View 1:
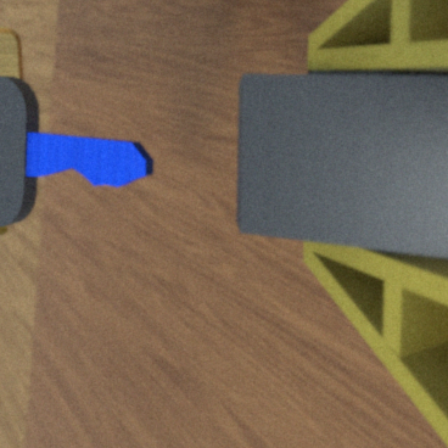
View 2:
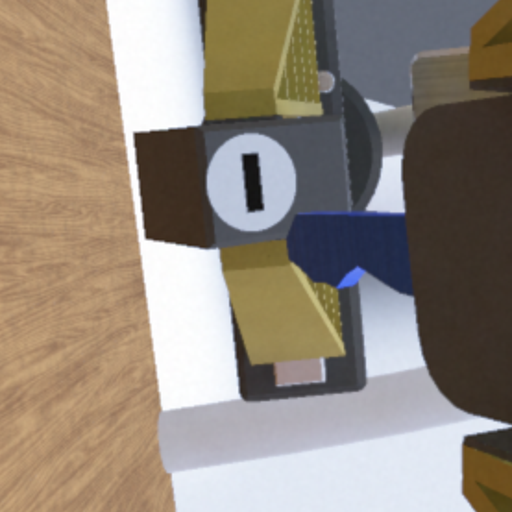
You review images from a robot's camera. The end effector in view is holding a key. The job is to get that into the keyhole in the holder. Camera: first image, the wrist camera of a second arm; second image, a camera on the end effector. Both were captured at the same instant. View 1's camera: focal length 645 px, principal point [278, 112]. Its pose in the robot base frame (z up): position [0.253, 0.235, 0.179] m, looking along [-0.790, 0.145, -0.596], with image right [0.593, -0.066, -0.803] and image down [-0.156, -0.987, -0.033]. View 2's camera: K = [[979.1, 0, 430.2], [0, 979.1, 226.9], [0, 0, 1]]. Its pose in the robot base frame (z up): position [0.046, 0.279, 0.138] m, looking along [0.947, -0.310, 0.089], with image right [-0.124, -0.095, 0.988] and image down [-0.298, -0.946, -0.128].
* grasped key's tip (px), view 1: [149, 167]
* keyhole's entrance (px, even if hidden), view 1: [290, 142]
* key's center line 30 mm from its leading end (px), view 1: [12, 152]
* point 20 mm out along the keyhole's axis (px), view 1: [164, 135]
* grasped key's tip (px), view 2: [295, 247]
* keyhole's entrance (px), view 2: [252, 182]
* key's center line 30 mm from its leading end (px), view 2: [453, 257]
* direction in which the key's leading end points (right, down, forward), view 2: [-0.59, -0.02, 0.81]
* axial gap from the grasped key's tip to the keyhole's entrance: 28.9 mm
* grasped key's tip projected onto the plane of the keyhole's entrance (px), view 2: [197, 234]
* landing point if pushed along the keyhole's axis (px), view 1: [313, 181]
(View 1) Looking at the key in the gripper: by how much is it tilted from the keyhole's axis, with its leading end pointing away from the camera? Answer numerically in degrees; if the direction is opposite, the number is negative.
1
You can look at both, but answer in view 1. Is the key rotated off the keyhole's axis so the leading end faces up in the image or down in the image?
down
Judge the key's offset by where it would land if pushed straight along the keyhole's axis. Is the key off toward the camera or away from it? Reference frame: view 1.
away
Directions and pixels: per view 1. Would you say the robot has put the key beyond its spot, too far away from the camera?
Yes
